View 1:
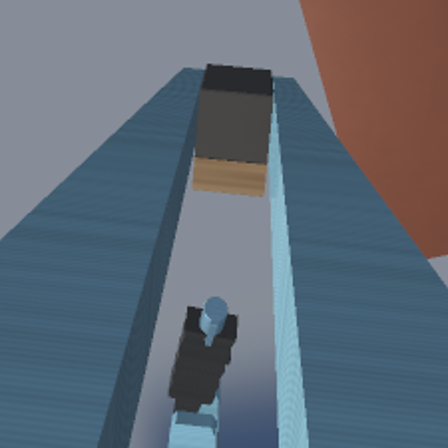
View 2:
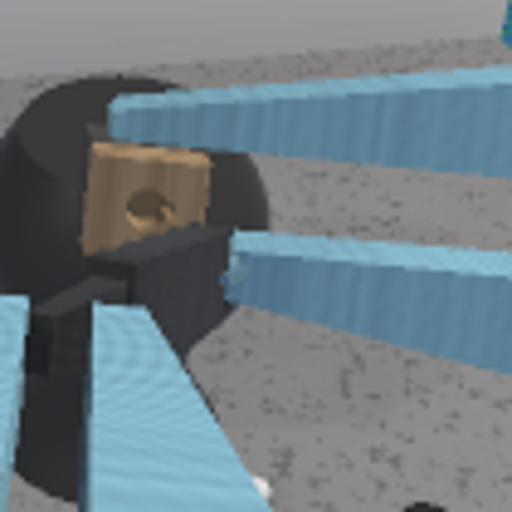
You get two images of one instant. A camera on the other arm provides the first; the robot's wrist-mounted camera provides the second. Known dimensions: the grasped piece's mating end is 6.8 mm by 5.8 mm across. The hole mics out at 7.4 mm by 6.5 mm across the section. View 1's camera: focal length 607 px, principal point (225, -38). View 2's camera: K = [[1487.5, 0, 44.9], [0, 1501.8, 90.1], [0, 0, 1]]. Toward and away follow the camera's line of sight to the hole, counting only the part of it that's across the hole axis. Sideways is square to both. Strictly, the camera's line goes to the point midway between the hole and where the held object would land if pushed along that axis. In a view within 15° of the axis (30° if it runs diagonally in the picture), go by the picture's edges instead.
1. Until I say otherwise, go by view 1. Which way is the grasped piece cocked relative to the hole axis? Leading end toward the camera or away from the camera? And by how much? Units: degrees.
toward, 24.8 deg
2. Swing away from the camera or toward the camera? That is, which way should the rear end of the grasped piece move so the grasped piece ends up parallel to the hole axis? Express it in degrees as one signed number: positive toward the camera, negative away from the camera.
+24.8
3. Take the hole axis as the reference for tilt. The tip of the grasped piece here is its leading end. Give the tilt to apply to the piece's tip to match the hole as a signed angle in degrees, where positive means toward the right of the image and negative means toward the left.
-6.2°
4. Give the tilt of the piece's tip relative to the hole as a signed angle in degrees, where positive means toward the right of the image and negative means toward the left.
+6.2°
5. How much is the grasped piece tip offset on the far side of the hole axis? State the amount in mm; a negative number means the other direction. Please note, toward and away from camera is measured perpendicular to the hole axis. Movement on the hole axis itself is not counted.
-7
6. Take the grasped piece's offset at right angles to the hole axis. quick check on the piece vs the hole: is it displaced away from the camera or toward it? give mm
toward the camera, 7 mm
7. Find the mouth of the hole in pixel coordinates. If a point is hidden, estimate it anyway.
(229, 174)
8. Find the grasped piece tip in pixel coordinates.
(216, 308)
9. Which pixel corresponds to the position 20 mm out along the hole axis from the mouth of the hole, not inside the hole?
(222, 250)
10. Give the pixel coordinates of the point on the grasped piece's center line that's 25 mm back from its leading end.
(201, 356)
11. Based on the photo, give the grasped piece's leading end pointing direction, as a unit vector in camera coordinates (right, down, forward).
[0.16, -0.82, -0.56]
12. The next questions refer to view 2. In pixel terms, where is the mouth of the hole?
(147, 209)
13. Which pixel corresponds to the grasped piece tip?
(220, 267)
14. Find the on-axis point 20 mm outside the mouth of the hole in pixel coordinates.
(161, 244)
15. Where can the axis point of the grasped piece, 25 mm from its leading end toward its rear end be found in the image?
(164, 291)
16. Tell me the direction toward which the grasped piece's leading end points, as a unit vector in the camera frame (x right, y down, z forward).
[0.38, 0.00, 0.93]
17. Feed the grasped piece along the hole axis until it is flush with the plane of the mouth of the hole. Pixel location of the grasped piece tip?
(191, 211)
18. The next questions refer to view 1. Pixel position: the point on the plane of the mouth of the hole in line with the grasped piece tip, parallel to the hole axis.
(226, 189)
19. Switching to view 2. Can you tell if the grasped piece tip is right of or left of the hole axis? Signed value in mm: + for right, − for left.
+6
